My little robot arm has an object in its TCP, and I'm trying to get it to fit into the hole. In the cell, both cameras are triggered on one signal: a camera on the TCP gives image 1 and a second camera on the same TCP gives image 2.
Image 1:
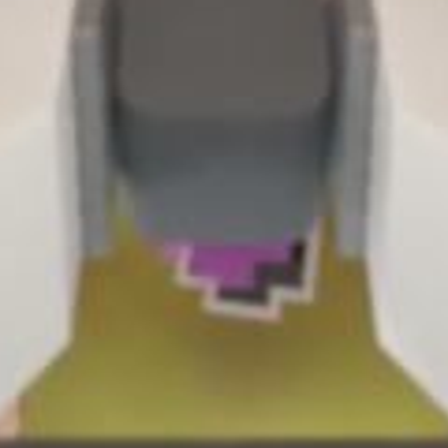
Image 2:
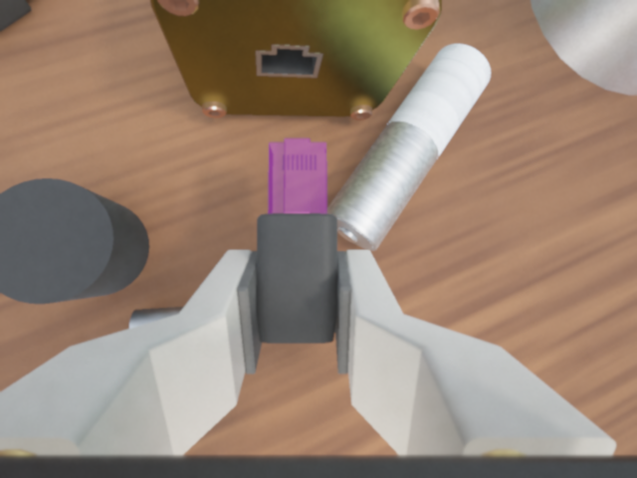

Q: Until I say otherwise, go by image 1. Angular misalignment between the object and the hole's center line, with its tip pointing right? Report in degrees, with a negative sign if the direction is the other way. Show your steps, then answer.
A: Tip at (224, 225)
30 mm back along its center line: (224, 88)
If it were straight, that would be at (204, 89)
The difference has a component of 19.7 px right
At about 13.59 px/mm, that's 19.7 / 13.59 = 1.4 mm
Its rear end leans asin(1.4 / 30) = 3° that way, so its tip points left
Answer: -3
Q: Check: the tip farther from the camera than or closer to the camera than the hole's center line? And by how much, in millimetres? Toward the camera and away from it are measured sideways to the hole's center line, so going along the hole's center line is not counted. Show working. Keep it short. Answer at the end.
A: Image 1: tip at (224, 225), hole at (249, 247)
Image 2: tip at (298, 147), hole at (288, 64)
Let g be the gap along the axis, d the offset away from image 1's camera, and s the offset to the right in image 1
s ≈ -2.2 mm
In image 1 it looks 2.1 mm out along the axis: 0.3 g + 0.95 d + 0.02 s = 2.1
In image 2 it looks 15.5 mm out along the axis: 0.85 g + 0.52 d + 0.09 s = 15.5
Solving: g = 21.2 mm, d = -4.4 mm
Answer: 4.4 mm closer
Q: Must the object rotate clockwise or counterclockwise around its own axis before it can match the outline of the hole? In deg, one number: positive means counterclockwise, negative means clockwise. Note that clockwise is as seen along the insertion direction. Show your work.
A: Across its tip, its midline runs from (160, 225) to (287, 225)
Matched to the hole, that would run from (161, 215) to (286, 234)
So it's rolled about 8° counterclockwise
Answer: -8
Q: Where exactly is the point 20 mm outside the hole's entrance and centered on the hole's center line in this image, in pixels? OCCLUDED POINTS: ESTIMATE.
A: (242, 179)
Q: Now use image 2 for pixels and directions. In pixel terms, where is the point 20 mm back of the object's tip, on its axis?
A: (298, 242)
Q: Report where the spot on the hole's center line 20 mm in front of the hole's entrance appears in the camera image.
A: (292, 150)
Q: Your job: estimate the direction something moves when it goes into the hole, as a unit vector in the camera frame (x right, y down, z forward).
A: [-0.05, -1.00, 0.09]
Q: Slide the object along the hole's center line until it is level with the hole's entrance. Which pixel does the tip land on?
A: (294, 52)
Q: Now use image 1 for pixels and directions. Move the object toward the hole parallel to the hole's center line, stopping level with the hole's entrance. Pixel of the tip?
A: (233, 292)
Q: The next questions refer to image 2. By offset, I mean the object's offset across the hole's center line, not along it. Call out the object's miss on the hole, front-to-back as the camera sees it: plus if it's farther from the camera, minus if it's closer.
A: -4.6 mm
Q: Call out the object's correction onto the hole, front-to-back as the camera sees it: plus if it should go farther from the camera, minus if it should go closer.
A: +4.6 mm
